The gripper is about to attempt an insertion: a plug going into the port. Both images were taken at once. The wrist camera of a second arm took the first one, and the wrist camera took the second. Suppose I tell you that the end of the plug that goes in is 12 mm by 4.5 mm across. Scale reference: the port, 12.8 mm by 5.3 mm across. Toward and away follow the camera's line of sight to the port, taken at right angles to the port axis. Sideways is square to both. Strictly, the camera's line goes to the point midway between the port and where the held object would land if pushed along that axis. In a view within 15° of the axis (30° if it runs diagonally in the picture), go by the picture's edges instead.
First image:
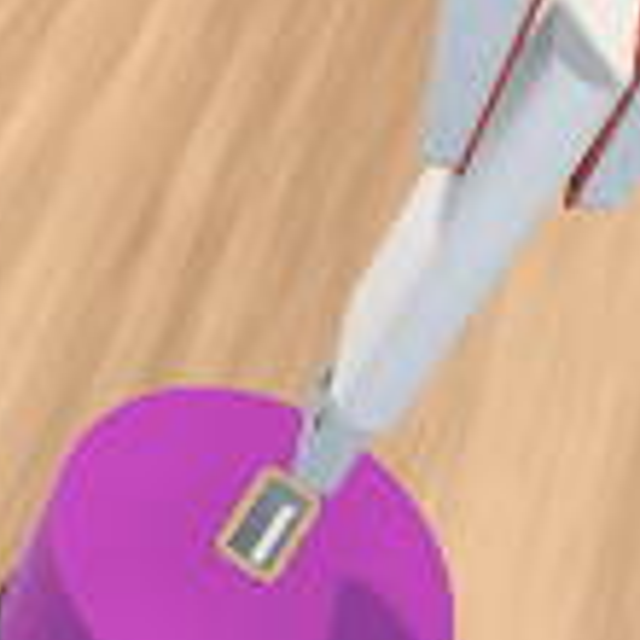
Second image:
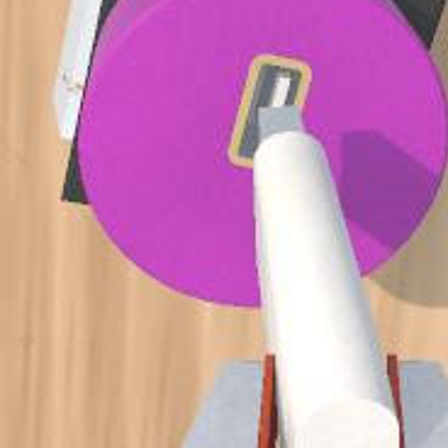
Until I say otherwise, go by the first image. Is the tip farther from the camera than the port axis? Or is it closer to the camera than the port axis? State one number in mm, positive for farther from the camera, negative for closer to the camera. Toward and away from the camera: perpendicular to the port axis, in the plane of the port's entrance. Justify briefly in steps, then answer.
The first image: tip at (319, 445), port at (269, 523)
The second image: tip at (279, 154), port at (269, 114)
Let g be the gap along the axis, d the offset away from the first image's camera, and s the offset to the right in the first image
s ≈ 0.0 mm
In the first image it looks 8.9 mm out along the axis: 0.72 g + 0.69 d = 8.9
In the second image it looks 4.6 mm out along the axis: 0.39 g - 0.82 d + 0.42 s = 4.6
Solving: g = 12.2 mm, d = 0.2 mm
Answer: +0.2

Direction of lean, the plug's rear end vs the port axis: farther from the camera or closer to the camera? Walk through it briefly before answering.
If it were straight, the plug would be seen about 49° from end-on
It's seen about 46° from end-on
Its rear end leans 49 - 46 = 3° closer to the camera, so its tip points farther from the camera
Answer: closer

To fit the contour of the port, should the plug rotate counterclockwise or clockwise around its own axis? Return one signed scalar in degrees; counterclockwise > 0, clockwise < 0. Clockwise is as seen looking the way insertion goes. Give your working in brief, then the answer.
Across its tip, its midline runs from (299, 437) to (339, 453)
Matched to the port, that would run from (301, 433) to (337, 457)
So it's rolled about 16° counterclockwise
Answer: -16
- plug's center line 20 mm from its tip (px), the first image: (412, 301)
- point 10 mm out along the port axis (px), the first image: (309, 460)
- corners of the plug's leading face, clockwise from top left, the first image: (308, 393), (347, 409), (330, 498), (290, 482)
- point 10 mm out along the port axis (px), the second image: (277, 147)
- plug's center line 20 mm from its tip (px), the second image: (298, 251)
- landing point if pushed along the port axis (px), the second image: (269, 112)
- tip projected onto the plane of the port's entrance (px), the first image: (270, 522)
